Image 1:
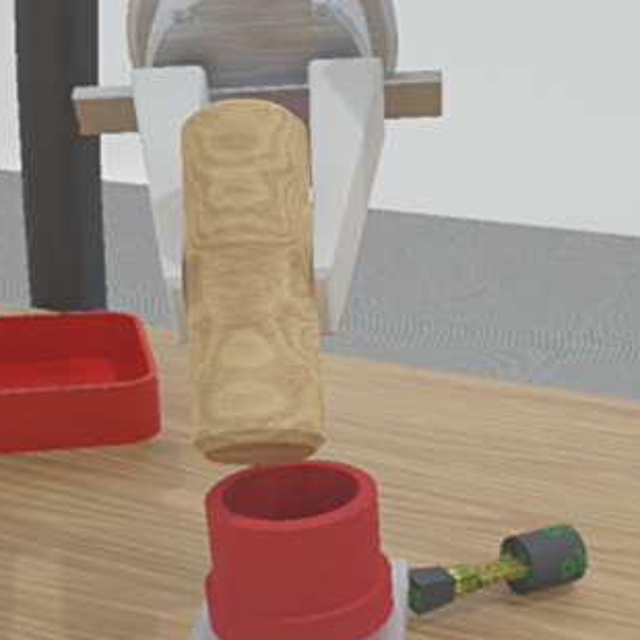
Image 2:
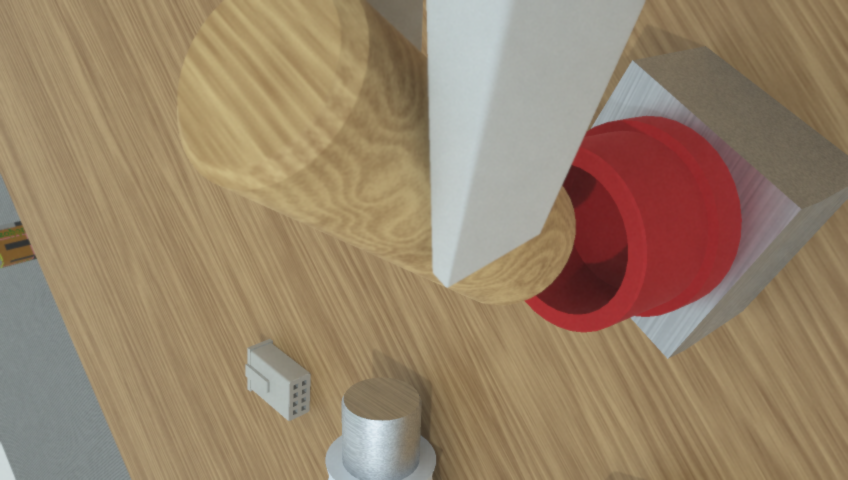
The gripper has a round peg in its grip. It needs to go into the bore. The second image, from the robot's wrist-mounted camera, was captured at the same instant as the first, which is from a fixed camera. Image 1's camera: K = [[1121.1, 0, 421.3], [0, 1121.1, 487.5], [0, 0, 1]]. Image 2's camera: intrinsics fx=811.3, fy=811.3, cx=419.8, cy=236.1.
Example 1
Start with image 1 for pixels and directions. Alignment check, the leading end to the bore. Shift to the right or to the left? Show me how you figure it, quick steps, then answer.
Leading end at [260, 454], bore at [291, 491]
Gap along the axis ≈ 8.7 mm
Pushed straight in, it lands at [264, 495]
Its miss has a component of 26.5 px to the left
Scale that way ≈ 5.11 px/mm
Offset = 26.5 / 5.11 = 5.2 mm
Final answer: right
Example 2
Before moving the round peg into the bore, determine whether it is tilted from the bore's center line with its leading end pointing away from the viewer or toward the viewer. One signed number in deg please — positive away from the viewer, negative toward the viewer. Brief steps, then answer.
If it were straight, the round peg would be seen about 69° from end-on
It's seen about 102° from end-on
Its rear end leans 102 - 69 = 33° away from the viewer, so its leading end points toward the viewer
Final answer: -33
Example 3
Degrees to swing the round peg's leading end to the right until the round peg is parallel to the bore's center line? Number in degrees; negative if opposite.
2
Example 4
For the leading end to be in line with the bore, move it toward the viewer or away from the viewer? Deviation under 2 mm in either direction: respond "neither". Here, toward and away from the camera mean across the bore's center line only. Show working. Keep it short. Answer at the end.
Image 1: leading end at [260, 454], bore at [291, 491]
Image 2: leading end at [508, 235], bore at [563, 239]
Let g be the gap along the axis, d the offset away from image 1's camera, and s the offset to the right in image 1
s ≈ -5.2 mm
In image 1 it looks 7.7 mm out along the axis: 0.92 g + 0.4 d + 0.01 s = 7.7
In image 2 it looks 8.8 mm out along the axis: 0.67 g - 0.55 d - 0.5 s = 8.8
Solving: g = 8.7 mm, d = -0.7 mm
Final answer: neither
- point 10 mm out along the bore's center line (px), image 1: [286, 444]
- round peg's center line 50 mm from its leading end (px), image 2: [352, 131]
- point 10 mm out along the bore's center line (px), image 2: [525, 251]
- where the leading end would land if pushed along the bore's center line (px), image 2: [542, 226]
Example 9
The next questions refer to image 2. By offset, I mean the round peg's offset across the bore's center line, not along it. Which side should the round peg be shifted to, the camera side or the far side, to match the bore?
The camera side, 4.0 mm.
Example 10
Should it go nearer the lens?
Yes
